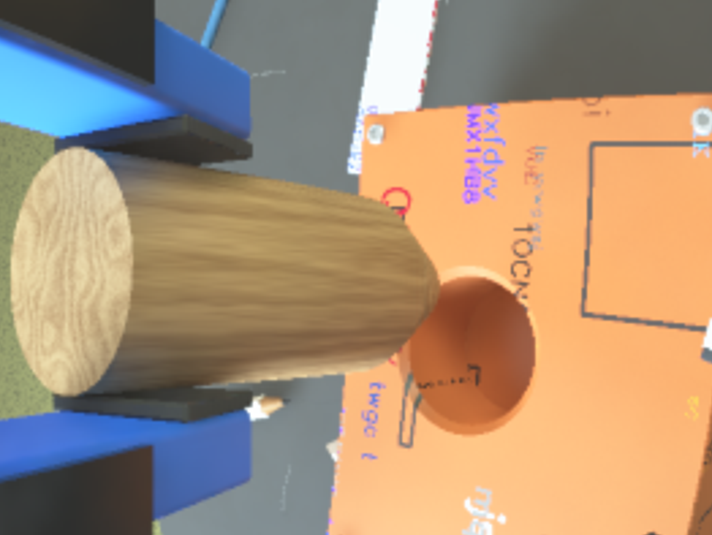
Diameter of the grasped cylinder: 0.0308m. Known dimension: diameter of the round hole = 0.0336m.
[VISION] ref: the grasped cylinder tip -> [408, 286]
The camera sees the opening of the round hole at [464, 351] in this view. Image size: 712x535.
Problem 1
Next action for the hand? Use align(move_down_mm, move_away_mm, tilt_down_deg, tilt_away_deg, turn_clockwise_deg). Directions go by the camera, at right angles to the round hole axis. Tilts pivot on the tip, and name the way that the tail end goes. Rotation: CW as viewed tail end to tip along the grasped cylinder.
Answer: align(13.3, 2.2, 0, 1, 0)
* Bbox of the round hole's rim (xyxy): [404, 275, 532, 426]
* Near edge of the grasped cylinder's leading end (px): [440, 285]
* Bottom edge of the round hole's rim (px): [463, 426]
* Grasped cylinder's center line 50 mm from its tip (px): [212, 277]
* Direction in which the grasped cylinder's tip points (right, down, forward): [0.78, 0.00, 0.62]
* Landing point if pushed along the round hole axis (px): [472, 290]
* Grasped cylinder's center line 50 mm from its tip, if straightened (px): [209, 276]
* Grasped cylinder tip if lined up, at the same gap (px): [399, 355]
